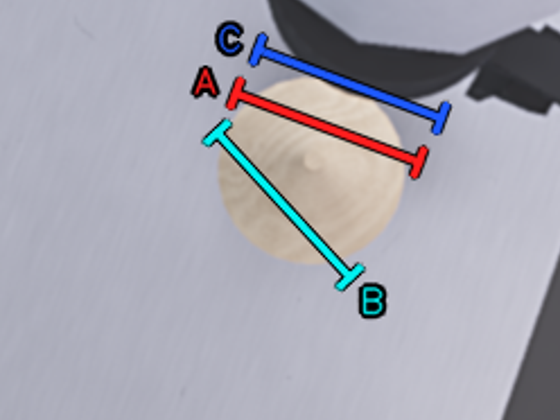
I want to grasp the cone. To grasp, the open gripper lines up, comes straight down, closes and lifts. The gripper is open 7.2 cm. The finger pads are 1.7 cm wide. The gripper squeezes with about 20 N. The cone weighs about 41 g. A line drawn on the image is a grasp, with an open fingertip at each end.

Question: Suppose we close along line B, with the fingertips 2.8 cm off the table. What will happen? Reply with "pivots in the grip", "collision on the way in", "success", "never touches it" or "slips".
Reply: slips
